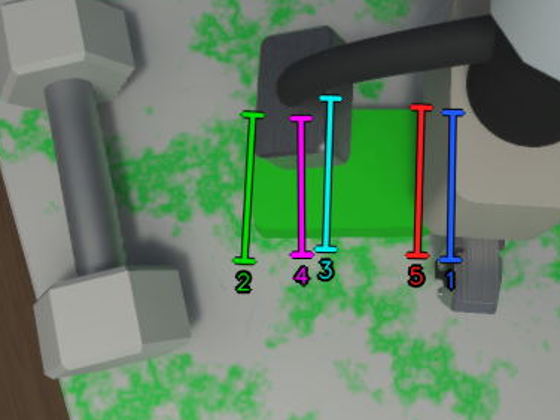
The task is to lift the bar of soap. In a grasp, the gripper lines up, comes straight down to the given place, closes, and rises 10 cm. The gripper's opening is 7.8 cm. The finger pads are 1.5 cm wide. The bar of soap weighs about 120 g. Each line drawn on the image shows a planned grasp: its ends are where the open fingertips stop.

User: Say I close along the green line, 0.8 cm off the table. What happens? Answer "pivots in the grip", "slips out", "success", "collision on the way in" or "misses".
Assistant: slips out
